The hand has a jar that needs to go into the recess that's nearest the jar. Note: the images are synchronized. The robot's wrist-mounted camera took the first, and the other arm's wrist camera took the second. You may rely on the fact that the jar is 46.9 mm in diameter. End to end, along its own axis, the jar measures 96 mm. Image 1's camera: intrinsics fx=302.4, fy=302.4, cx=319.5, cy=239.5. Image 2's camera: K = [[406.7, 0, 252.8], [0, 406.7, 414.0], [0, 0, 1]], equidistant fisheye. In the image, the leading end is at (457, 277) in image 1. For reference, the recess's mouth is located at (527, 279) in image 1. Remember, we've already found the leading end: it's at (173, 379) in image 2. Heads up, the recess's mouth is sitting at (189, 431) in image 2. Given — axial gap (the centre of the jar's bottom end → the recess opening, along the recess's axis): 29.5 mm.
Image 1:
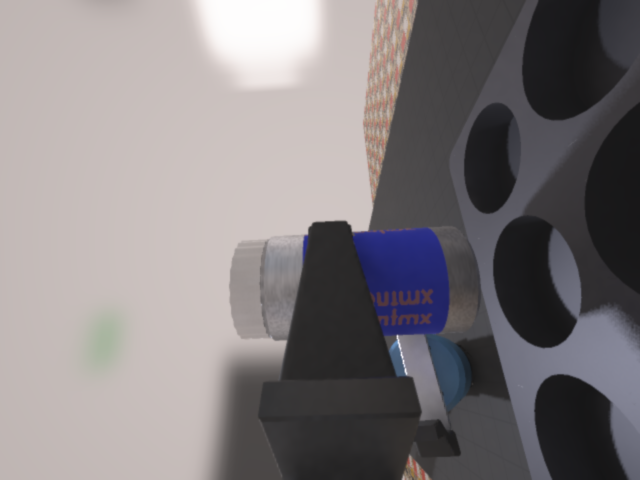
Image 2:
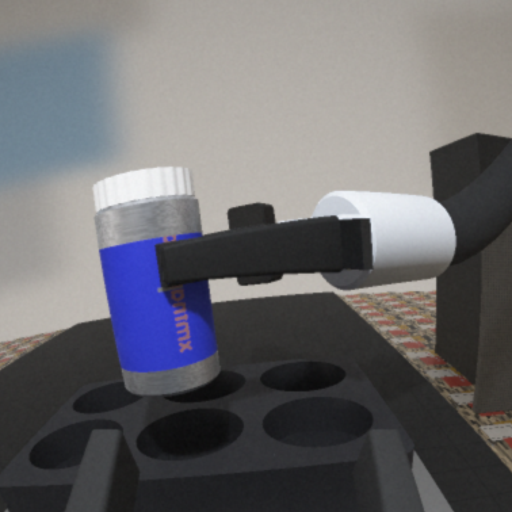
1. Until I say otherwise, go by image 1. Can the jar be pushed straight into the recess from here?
Yes. It's lined up and straight, so guide it straight in.
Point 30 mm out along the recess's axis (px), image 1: (458, 282)
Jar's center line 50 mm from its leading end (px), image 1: (346, 283)
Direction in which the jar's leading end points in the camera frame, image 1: [1.00, -0.06, -0.03]
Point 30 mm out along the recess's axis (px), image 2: (178, 377)
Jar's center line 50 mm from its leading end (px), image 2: (156, 277)
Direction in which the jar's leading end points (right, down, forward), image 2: [0.10, 0.90, 0.42]
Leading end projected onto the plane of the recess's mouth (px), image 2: (183, 433)
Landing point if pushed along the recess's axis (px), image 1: (524, 274)
